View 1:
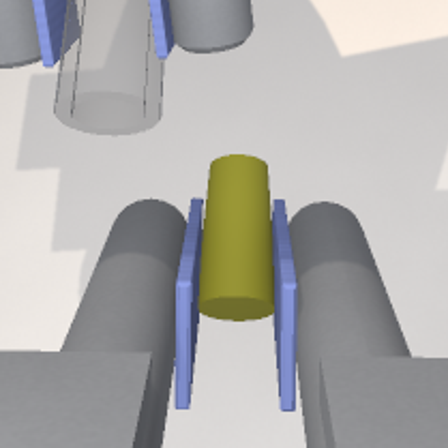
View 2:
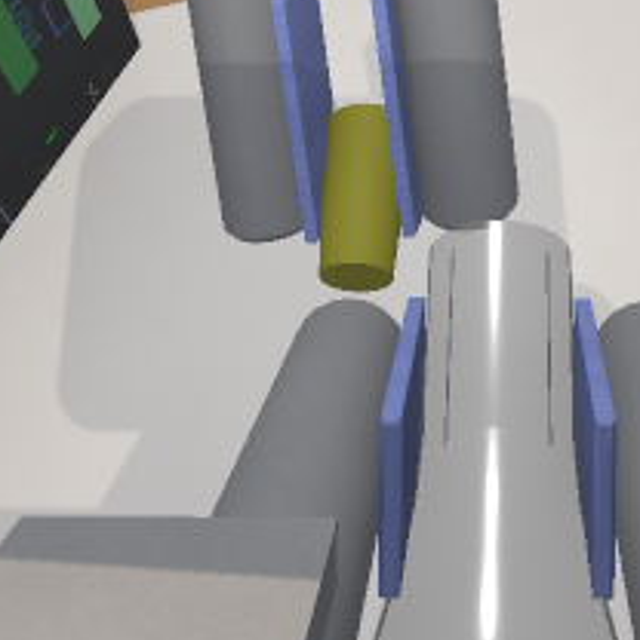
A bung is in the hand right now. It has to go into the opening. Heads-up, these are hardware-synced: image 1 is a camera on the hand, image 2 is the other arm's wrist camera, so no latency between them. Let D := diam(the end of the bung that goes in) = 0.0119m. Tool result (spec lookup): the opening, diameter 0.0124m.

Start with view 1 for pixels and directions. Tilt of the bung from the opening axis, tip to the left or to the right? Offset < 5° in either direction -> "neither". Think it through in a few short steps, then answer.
Tip at (238, 167)
20 mm back along its center line: (236, 282)
If it were straight, that would be at (239, 284)
The difference has a component of 3.1 px to the left
At about 6.08 px/mm, that's 3.1 / 6.08 = 0.5 mm
Its back end leans asin(0.5 / 20) = 1° that way, so its tip points to the right
Final answer: neither
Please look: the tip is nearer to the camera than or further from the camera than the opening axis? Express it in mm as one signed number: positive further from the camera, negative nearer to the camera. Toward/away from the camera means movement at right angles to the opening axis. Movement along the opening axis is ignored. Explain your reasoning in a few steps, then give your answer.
View 1: tip at (238, 167), opening at (107, 114)
View 2: tip at (356, 277), opening at (500, 255)
Let g be the gap along the axis, d the offset away from view 1's camera, and s the offset to the right in view 1
s ≈ 23.1 mm
In view 1 it looks 7.8 mm out along the axis: 0.91 g + 0.4 d - 0.03 s = 7.8
In view 2 it looks -3.2 mm out along the axis: 0.89 g - 0.45 d - 0.11 s = -3.2
Solving: g = 4.6 mm, d = 10.7 mm
Final answer: 10.7
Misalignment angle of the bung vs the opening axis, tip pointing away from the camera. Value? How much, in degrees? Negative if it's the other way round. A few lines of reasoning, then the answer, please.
Tip at (238, 167)
20 mm back along its center line: (236, 282)
If it were straight, that would be at (239, 284)
The difference has a component of 2.4 px nearer to the camera
At about 1.65 px/mm, that's 2.4 / 1.65 = 1.5 mm
Its back end leans asin(1.5 / 20) = 4° that way, so its tip points further from the camera
Final answer: 4
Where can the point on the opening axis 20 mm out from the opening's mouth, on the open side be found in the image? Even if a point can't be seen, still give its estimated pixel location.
(97, 233)
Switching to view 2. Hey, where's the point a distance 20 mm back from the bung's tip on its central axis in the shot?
(367, 149)
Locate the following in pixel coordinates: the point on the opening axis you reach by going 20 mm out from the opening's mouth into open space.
(501, 123)
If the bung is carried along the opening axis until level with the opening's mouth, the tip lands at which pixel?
(353, 309)
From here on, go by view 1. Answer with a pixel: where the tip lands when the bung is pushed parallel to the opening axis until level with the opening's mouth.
(238, 142)
